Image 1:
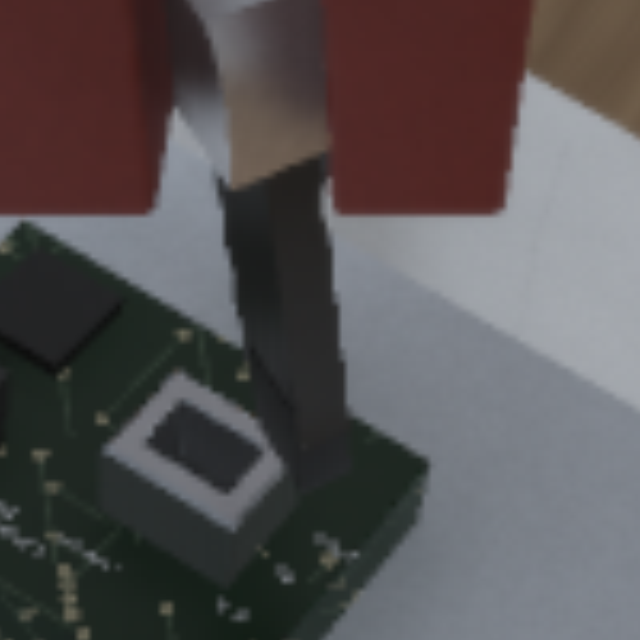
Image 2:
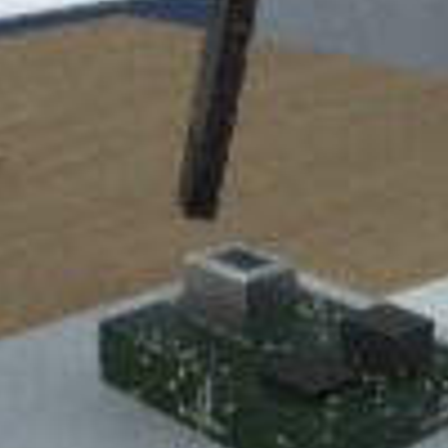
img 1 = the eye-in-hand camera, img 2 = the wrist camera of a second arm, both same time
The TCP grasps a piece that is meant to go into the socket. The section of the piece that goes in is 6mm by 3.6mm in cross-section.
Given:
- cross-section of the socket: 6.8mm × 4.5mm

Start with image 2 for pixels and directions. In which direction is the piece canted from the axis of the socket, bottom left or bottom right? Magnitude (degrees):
Left, 9 degrees

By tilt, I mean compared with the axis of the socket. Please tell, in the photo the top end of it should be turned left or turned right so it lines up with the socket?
left

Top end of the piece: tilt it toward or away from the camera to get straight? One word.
away

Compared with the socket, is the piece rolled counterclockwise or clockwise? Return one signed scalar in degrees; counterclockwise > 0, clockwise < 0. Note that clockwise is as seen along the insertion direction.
-29

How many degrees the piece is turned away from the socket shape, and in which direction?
29° clockwise

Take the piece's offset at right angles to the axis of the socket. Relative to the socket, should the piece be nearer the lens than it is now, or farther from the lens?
Nearer

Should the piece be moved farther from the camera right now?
No

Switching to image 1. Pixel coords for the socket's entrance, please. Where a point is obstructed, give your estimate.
(204, 445)

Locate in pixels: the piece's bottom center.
(305, 451)

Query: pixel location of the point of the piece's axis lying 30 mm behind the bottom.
(262, 145)

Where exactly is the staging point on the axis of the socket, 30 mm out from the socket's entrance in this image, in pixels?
(233, 148)

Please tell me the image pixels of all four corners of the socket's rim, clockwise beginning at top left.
(182, 398), (265, 448), (226, 493), (142, 441)

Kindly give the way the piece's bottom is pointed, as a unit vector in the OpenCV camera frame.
[0.02, 0.65, 0.76]

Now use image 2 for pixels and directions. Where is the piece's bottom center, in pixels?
(195, 211)

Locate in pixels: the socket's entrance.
(240, 258)

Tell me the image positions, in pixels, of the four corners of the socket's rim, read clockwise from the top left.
(207, 255), (235, 247), (274, 262), (246, 270)

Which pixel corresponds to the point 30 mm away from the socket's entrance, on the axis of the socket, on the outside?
(245, 4)

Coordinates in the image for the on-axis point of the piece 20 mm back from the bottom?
(224, 50)

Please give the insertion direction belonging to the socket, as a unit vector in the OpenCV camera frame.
[-0.04, 0.88, 0.47]

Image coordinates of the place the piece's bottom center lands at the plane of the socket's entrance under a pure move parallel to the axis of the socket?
(195, 245)

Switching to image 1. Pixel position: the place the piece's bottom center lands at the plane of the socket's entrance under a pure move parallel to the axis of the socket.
(300, 488)

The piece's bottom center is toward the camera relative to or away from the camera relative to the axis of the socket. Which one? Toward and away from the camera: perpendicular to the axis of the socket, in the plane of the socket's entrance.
Toward

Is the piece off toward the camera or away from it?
toward
